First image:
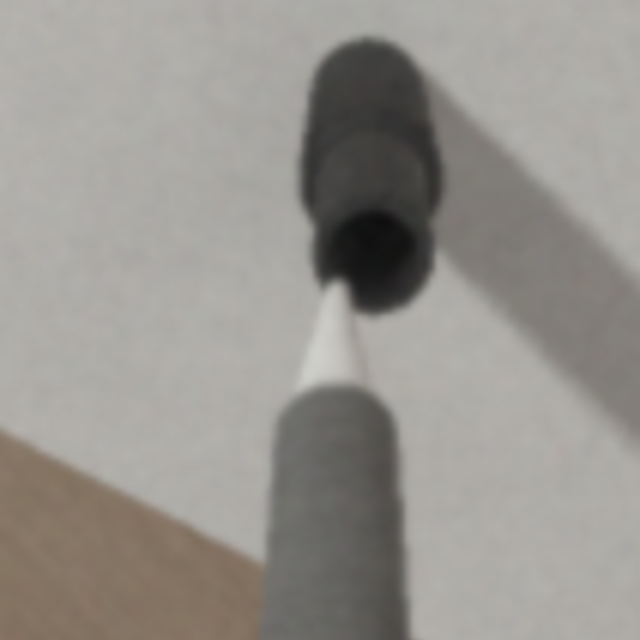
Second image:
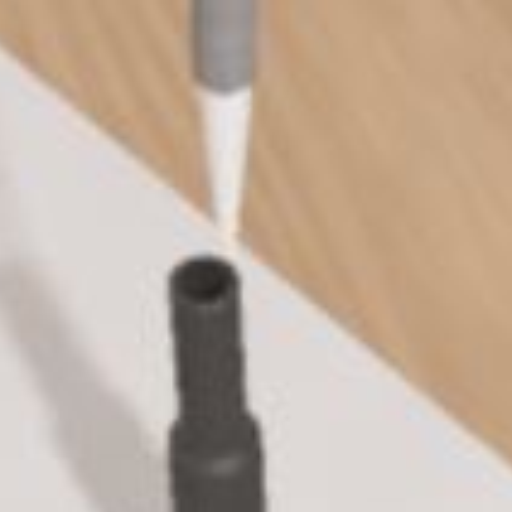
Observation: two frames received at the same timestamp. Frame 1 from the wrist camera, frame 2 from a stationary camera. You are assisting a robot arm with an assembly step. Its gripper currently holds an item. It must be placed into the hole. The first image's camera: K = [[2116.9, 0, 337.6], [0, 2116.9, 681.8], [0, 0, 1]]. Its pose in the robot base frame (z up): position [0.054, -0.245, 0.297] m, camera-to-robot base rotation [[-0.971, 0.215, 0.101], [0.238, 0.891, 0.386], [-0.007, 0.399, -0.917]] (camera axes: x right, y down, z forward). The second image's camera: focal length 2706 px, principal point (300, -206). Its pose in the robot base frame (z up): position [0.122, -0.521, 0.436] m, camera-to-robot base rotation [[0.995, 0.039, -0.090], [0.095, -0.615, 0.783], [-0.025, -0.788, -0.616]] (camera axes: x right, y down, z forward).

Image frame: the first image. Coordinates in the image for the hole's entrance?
(373, 255)

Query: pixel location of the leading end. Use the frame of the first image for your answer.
(337, 289)

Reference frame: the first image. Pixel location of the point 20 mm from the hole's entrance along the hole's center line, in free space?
(375, 298)

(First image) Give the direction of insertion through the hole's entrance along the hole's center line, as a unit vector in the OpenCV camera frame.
[0.01, -0.40, 0.92]

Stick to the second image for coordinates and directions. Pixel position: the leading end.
(227, 255)

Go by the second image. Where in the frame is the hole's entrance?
(203, 280)

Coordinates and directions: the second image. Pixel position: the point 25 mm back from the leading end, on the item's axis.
(225, 146)

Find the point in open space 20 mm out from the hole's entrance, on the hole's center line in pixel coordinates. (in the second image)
(198, 203)

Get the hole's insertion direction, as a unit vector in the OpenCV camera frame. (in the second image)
[0.03, 0.79, 0.62]

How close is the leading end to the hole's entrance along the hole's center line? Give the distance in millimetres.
5.2 mm

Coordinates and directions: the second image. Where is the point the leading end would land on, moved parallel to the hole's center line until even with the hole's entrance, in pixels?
(228, 275)

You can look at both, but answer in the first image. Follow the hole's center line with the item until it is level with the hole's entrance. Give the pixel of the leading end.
(337, 278)

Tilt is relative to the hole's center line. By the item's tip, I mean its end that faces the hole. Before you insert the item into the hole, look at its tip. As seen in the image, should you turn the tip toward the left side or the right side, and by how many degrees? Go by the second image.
The right side, 2 degrees

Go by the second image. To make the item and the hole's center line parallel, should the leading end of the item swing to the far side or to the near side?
far side

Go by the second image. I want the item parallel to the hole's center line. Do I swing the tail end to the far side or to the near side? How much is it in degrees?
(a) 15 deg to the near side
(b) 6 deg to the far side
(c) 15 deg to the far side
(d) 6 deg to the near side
d

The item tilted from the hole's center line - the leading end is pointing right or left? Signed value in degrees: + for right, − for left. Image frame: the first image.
0
